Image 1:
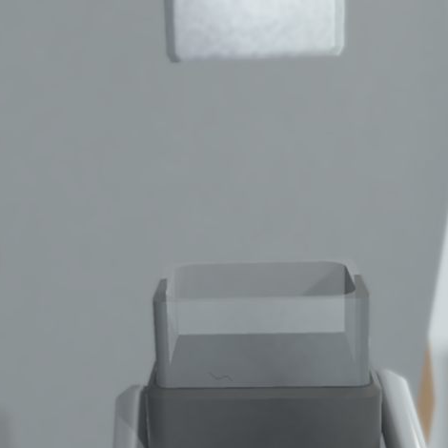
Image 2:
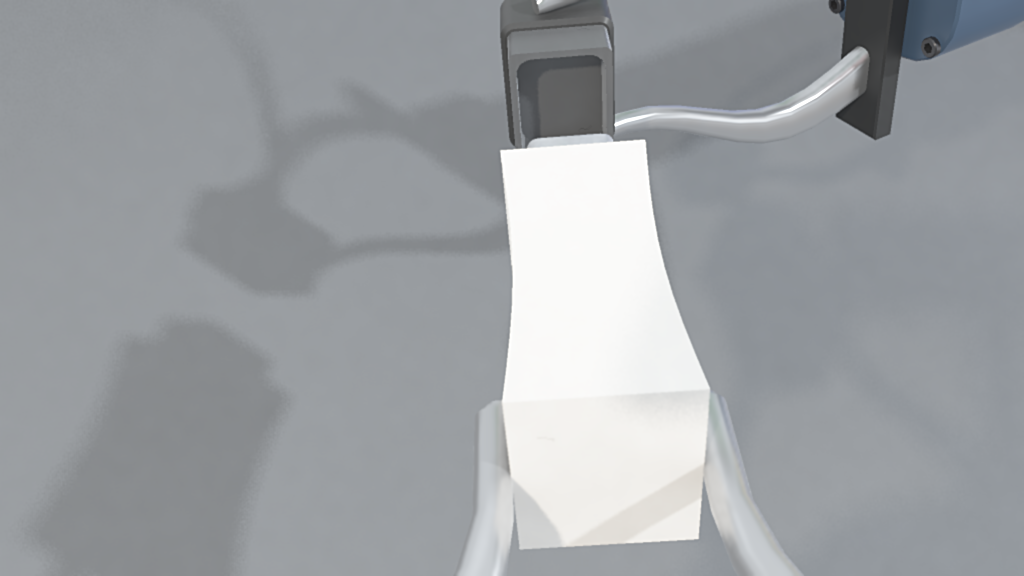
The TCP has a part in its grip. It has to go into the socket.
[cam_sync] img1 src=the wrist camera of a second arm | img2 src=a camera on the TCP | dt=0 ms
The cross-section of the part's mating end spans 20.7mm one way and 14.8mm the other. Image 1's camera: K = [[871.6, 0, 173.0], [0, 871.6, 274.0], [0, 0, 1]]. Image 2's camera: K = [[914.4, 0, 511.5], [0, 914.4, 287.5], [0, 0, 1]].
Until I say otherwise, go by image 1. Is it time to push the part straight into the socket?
Yes. It's lined up and straight, so slide it straight in.
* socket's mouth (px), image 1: (259, 278)
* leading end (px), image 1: (254, 58)
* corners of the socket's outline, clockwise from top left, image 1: (175, 264), (343, 260), (358, 295), (163, 299)
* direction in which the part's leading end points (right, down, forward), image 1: [0.05, 0.97, 0.25]
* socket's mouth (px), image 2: (562, 111)
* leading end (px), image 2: (571, 184)
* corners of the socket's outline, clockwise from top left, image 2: (514, 60), (605, 53), (607, 158), (523, 165)
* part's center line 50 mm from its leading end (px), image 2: (595, 378)
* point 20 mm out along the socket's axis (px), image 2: (568, 161)
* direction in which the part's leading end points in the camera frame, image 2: [-0.01, -0.62, 0.79]
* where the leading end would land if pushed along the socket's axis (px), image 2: (562, 111)
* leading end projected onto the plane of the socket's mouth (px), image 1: (259, 278)
